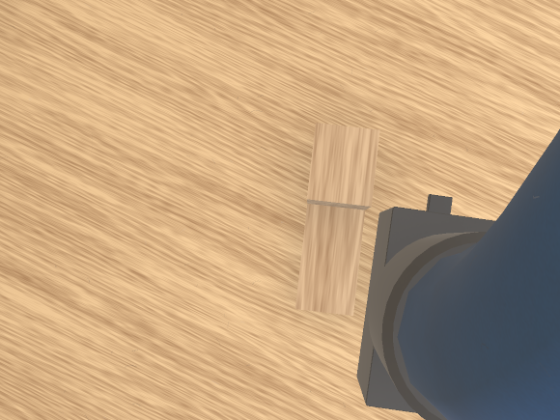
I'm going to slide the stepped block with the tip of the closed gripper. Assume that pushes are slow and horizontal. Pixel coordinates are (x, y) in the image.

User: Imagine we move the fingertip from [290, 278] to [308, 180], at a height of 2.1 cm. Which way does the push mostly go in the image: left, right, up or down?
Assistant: up

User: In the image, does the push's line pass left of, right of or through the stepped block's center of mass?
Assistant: Left of it

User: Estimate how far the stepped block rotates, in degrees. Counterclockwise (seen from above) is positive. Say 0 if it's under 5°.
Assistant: -31
